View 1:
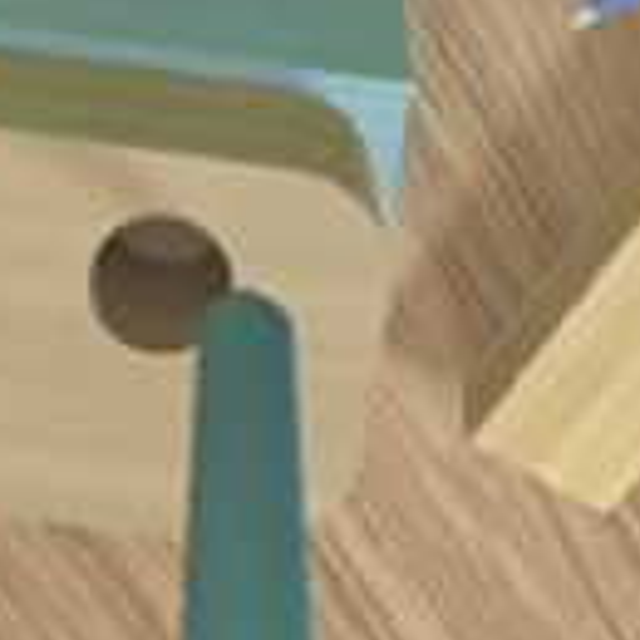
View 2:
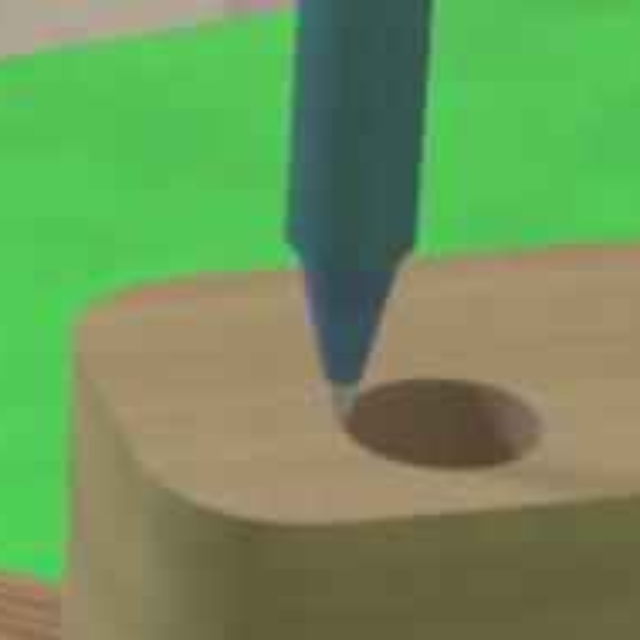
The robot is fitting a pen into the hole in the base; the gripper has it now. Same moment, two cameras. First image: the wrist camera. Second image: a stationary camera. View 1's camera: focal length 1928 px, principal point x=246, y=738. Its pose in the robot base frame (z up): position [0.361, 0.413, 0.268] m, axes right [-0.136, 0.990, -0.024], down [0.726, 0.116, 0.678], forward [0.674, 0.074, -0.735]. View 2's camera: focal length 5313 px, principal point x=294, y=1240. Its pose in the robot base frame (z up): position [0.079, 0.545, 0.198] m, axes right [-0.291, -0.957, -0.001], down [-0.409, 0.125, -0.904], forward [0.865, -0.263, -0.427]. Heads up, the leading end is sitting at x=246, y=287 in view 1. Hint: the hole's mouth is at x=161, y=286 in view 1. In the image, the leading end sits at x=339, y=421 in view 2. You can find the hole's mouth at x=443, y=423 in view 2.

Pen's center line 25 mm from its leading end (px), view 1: x=246, y=373
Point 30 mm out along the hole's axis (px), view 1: x=149, y=390
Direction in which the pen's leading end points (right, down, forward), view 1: [0.00, -0.54, 0.84]
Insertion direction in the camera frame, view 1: [0.00, -0.54, 0.84]
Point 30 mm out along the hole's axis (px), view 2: x=468, y=69
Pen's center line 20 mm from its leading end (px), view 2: x=353, y=186
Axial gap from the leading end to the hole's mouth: 1.9 mm
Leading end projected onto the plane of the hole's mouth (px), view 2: x=338, y=443
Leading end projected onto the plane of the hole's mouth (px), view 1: x=246, y=282
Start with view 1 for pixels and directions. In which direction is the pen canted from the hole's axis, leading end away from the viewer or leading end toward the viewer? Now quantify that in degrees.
0 degrees
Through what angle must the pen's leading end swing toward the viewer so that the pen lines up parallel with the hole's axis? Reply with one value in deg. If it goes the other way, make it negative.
0
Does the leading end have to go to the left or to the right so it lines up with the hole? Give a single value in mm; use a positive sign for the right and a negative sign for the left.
-9.5
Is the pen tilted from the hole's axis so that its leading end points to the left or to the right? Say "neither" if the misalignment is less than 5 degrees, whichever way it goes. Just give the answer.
neither
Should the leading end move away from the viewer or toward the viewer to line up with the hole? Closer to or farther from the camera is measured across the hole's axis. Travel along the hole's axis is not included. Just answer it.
Away
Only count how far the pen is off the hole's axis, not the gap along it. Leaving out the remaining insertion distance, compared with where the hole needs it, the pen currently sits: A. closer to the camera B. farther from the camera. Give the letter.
A
